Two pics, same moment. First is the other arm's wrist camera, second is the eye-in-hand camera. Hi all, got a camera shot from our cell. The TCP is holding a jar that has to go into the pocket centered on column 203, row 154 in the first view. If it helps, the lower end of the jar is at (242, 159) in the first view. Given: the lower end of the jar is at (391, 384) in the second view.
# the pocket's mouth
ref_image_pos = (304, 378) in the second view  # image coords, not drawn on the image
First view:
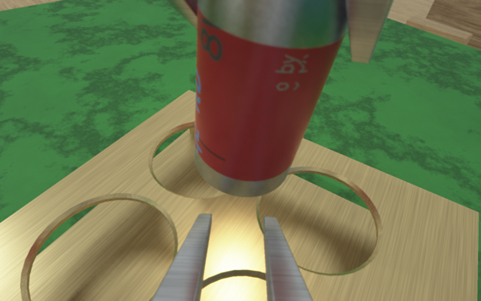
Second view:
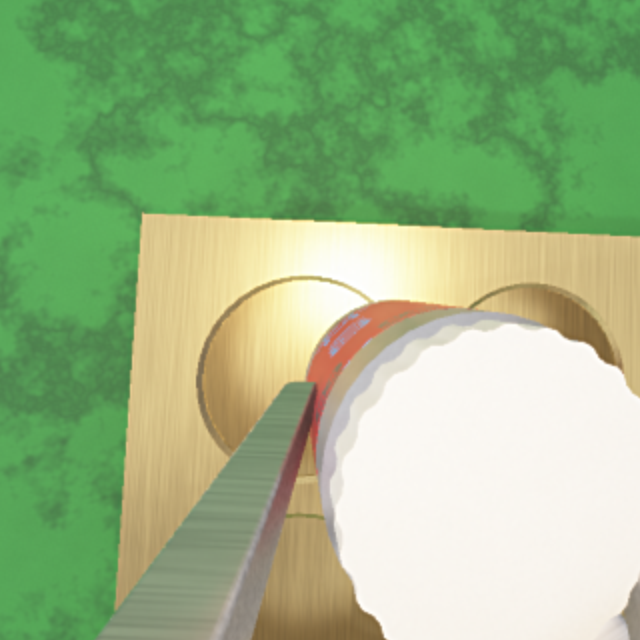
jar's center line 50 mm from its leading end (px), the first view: (258, 82)
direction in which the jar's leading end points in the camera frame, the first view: [-0.13, 0.67, 0.73]
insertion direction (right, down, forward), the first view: [-0.06, 0.71, 0.70]
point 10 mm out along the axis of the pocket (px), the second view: (302, 382)
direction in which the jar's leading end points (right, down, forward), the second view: [-0.25, 0.06, 0.97]
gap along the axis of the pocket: 12.1 mm
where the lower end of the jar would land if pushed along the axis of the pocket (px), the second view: (388, 378)
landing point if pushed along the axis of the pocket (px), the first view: (240, 173)

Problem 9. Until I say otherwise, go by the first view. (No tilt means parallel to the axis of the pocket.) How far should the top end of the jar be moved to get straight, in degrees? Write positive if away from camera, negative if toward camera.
+3°

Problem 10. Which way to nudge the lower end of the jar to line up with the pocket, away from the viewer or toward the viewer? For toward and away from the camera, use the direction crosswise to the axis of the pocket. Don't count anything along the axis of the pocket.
away

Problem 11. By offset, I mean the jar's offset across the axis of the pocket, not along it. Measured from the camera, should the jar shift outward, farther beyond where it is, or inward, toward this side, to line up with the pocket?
Outward

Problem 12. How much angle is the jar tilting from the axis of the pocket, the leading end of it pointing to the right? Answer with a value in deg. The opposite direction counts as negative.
-4

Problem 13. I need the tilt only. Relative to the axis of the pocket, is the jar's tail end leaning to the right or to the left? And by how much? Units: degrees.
right, 4°
